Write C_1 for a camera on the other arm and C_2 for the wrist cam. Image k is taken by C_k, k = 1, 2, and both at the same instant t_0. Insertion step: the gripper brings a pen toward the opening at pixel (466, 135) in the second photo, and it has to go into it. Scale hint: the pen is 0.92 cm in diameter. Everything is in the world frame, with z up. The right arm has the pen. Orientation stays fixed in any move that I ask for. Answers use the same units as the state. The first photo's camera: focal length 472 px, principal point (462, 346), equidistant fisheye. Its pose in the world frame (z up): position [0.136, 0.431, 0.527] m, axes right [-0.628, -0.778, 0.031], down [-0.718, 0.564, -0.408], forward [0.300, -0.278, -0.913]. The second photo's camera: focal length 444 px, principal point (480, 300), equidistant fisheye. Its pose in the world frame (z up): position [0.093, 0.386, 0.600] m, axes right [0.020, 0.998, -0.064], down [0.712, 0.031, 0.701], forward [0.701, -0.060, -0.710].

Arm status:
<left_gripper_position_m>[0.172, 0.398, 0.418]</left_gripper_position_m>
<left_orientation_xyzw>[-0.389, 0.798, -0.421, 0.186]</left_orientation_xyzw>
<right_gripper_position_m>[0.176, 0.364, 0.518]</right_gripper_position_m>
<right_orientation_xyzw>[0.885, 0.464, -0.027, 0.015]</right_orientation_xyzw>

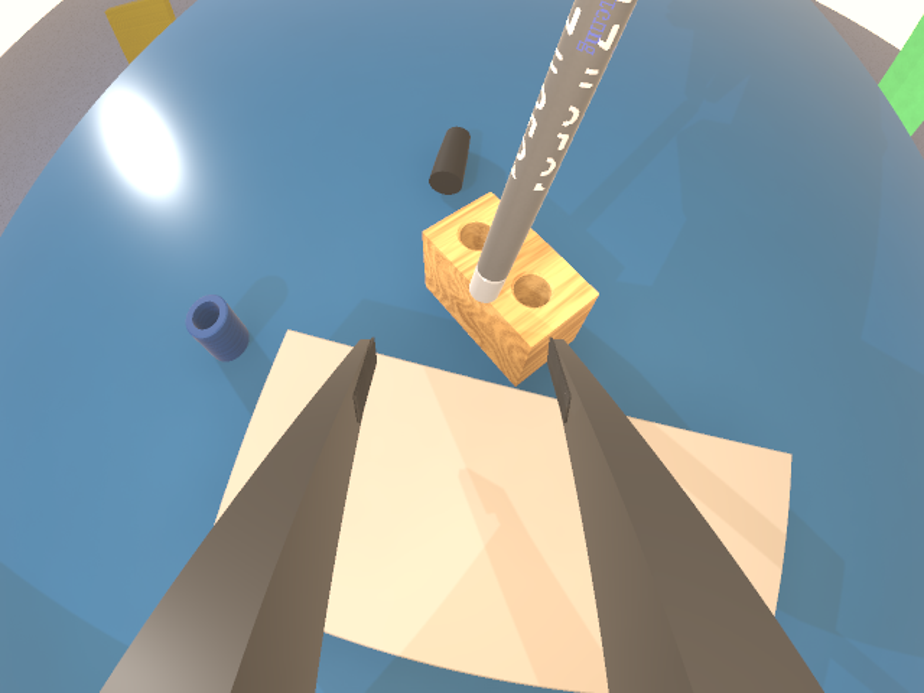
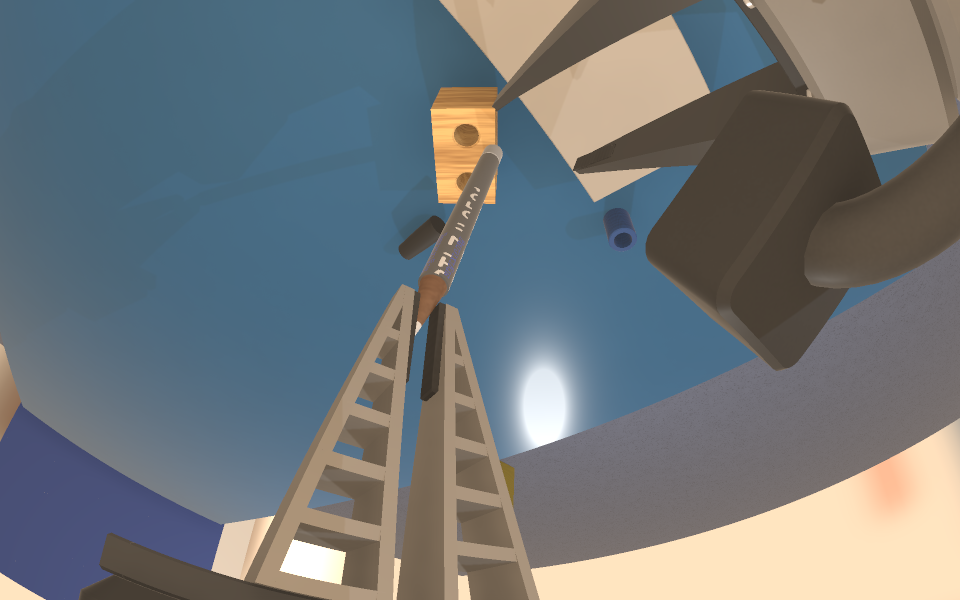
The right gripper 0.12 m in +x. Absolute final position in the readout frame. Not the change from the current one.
[0.296, 0.364, 0.518]
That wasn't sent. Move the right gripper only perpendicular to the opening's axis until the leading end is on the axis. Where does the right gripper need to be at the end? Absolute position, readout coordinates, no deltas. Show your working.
Now at [0.176, 0.364, 0.518]
Move by [-0.008, -0.013, 0.000]
x: 0.176 - 0.008 = 0.168
y: 0.364 - 0.013 = 0.351
z: 0.518 + 0.000 = 0.518
Answer: [0.168, 0.351, 0.518]
